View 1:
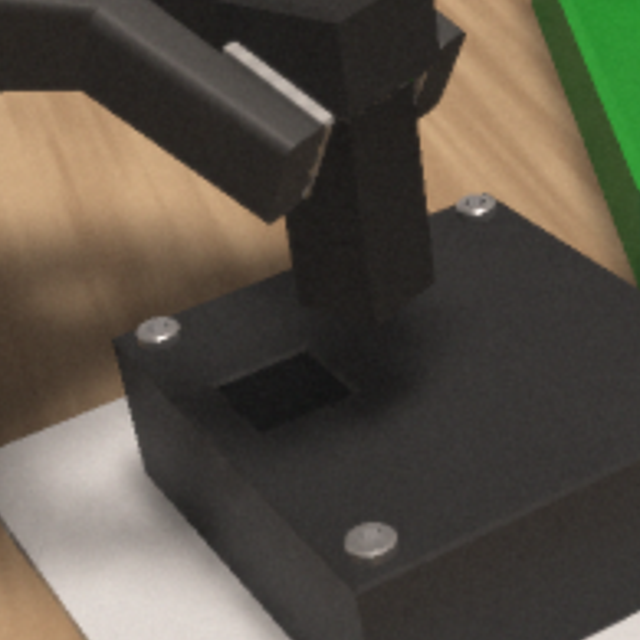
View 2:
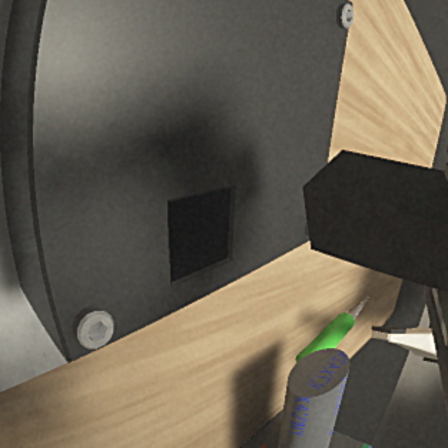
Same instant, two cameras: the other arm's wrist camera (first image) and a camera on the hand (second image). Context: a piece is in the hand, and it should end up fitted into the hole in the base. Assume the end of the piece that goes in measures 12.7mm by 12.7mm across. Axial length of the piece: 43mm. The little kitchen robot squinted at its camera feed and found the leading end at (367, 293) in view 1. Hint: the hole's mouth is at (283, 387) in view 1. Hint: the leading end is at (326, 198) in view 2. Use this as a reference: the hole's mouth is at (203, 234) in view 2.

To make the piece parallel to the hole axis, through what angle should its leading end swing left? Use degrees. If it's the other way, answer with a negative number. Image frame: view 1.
-1
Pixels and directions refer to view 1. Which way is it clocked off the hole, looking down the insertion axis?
Counterclockwise
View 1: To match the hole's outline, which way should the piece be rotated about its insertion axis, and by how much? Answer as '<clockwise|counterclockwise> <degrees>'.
clockwise 22
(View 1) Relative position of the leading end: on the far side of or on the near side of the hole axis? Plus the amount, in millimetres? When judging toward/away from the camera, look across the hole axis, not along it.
7.3 mm to the near side
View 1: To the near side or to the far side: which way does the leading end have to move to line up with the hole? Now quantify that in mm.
7.3 mm to the far side
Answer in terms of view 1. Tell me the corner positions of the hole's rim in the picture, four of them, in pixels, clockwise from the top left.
(214, 384), (304, 347), (354, 390), (261, 430)
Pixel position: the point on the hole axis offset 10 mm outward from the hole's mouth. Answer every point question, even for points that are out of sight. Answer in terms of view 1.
(272, 326)
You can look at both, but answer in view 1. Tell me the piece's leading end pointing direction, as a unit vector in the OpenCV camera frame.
[0.11, 0.81, 0.58]
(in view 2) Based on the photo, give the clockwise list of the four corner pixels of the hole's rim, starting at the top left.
(170, 203), (233, 188), (230, 258), (173, 283)
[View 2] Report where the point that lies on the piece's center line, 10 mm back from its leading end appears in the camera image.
(381, 213)
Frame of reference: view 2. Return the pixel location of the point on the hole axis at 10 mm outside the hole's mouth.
(245, 255)
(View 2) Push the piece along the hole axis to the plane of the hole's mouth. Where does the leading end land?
(250, 175)
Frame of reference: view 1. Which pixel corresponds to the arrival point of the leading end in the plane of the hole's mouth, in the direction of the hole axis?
(383, 400)
